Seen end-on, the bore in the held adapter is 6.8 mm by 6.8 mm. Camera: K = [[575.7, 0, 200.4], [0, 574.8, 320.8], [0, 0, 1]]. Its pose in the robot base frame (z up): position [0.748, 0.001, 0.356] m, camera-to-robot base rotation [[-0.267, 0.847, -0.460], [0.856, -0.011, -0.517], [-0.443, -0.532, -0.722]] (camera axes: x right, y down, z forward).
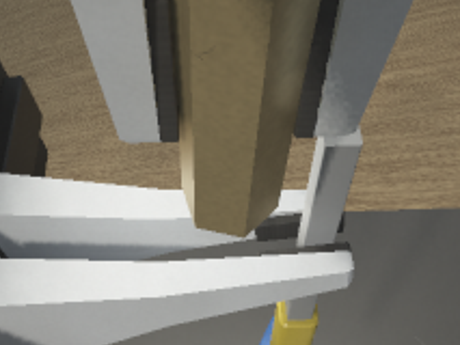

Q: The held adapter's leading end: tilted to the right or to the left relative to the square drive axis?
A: Left

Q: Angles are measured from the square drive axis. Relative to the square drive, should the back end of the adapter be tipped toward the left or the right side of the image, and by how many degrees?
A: Toward the left side, 2.2 degrees
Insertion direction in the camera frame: [0.03, 0.48, 0.88]
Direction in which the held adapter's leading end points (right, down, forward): [0.00, 0.40, 0.92]

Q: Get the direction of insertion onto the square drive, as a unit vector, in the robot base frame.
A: [0.00, -0.44, -0.90]
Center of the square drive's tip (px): [341, 132]

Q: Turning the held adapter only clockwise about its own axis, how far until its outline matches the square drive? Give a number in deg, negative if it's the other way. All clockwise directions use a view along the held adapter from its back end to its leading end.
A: 14.7

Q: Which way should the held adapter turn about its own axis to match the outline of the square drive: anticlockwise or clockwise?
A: Clockwise

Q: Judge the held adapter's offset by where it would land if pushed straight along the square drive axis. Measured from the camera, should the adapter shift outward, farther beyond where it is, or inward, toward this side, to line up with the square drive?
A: Outward

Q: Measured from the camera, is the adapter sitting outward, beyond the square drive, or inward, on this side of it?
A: Inward
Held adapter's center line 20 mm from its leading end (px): [236, 102]

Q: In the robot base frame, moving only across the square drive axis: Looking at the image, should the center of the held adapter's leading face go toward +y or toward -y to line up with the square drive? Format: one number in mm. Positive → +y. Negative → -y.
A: 13.1

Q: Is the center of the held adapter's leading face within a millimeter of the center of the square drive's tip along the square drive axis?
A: Yes
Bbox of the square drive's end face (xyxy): [320, 118, 363, 146]
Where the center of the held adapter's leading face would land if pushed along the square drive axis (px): [229, 202]
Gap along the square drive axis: 0.9 mm

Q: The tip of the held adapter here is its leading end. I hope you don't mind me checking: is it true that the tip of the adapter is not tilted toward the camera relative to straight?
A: Yes

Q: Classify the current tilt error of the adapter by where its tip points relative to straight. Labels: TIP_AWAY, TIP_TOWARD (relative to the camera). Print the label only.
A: TIP_AWAY
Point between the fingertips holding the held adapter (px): [235, 126]
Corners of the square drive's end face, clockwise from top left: [320, 119], [357, 118], [363, 145], [324, 146]
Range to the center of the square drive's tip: 10.5 cm
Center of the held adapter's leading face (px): [229, 198]

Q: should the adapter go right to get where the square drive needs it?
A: yes

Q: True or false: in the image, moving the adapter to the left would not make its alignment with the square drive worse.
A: False
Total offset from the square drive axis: 24.3 mm
